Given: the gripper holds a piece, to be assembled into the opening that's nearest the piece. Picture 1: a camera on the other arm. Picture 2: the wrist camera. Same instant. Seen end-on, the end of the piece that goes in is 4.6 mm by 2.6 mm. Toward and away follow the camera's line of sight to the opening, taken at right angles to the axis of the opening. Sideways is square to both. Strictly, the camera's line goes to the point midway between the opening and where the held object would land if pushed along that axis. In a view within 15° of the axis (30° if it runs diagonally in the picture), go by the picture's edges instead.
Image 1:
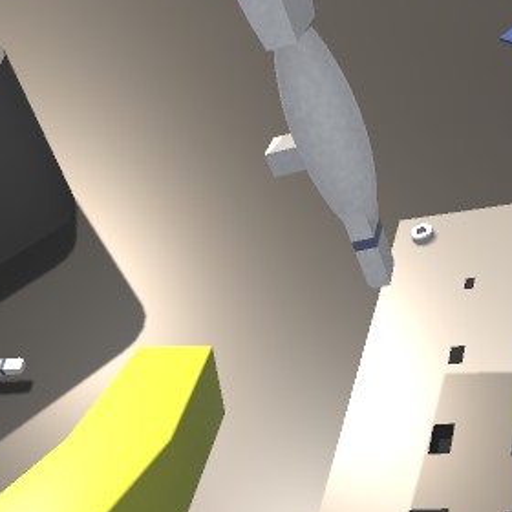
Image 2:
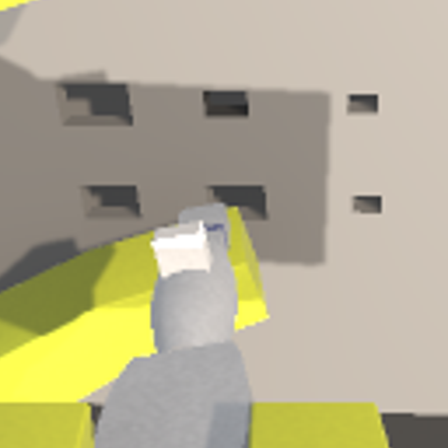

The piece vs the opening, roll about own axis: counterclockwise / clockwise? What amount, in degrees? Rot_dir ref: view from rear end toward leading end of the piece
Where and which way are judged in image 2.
7° counterclockwise
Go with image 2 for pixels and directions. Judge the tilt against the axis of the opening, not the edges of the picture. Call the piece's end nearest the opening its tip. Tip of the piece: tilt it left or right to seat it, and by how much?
Right by 7°
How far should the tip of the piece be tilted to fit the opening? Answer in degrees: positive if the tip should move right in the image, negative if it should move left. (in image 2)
+7°
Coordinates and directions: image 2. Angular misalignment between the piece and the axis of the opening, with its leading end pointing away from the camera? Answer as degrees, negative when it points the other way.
5
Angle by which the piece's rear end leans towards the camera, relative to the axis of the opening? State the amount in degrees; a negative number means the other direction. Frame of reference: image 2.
5
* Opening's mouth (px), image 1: (441, 438)
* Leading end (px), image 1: (383, 278)
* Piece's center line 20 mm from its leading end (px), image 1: (321, 112)
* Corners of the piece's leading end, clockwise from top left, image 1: (377, 272), (393, 268), (390, 285), (373, 288)
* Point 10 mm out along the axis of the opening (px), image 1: (419, 392)
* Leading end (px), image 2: (205, 214)
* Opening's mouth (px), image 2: (225, 104)
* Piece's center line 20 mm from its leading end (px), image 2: (193, 316)
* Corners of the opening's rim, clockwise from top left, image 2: (202, 90), (246, 90), (249, 117), (205, 117)
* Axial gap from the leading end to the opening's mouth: 26.8 mm
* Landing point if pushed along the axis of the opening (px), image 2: (253, 106)
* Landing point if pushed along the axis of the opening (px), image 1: (446, 420)
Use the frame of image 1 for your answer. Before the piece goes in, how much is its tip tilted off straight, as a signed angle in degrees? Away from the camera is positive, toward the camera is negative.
-8°
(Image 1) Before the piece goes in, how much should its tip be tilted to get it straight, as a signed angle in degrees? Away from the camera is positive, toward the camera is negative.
+8°
